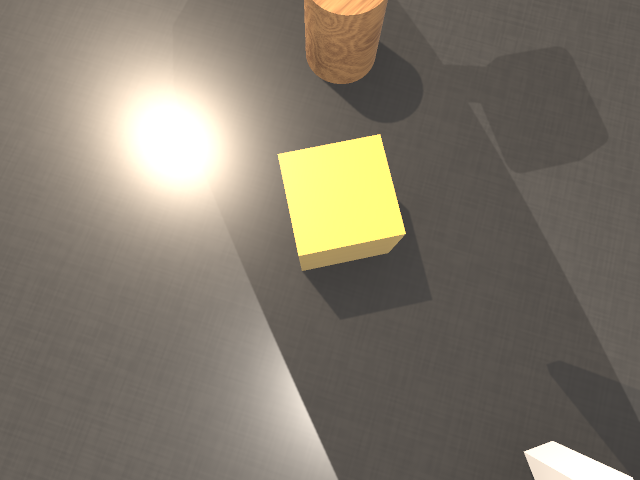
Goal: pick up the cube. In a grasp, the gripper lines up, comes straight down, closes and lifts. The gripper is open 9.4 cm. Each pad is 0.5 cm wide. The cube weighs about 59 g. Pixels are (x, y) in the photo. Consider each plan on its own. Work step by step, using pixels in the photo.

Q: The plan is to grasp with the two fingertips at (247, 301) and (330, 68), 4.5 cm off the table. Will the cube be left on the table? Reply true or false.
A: Way in: clear.
Between the pads: nothing. They close 0.5 cm short of it.
Answer: true

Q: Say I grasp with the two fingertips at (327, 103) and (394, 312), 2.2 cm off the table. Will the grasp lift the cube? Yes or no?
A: Way in: clear.
The fingers overlap it by 1.9 cm from their tips.
Width at the pads: 4.0 cm
Once gripped, the pads press on it head-on.
Weight: about 59 g
Center of mass: (337, 208), 0.9 cm horizontally from the middle of where it's gripped
The pads can hold that.
Answer: Yes

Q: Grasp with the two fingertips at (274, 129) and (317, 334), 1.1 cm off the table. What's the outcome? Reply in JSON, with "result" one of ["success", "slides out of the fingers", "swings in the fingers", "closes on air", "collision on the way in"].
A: Way in: clear.
The fingers overlap it by 2.9 cm from their tips.
Width at the pads: 4.0 cm
Once gripped, the pads press on it head-on.
Weight: about 59 g
Center of mass: (337, 208), 2.0 cm horizontally from the middle of where it's gripped
The pads can hold that.
Answer: {"result": "success"}

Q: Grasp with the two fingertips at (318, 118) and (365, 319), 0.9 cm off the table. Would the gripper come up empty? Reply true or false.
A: Way in: clear.
The fingers overlap it by 3.1 cm from their tips.
Width at the pads: 3.9 cm
Once gripped, the pads press on it head-on.
Weight: about 59 g
Center of mass: (337, 208), 0.2 cm horizontally from the middle of where it's gripped
The pads can hold that.
Answer: false

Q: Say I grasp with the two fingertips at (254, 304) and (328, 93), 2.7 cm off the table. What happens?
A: Way in: clear.
The fingers overlap it by 1.3 cm from their tips.
They meet a corner or a slope.
That's too steep for friction to hold.
Answer: It slips out as the fingers close.

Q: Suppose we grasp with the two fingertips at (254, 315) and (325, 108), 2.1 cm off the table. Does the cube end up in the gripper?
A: Way in: clear.
The fingers overlap it by 2.0 cm from their tips.
They meet a corner or a slope.
That's too steep for friction to hold.
Answer: No
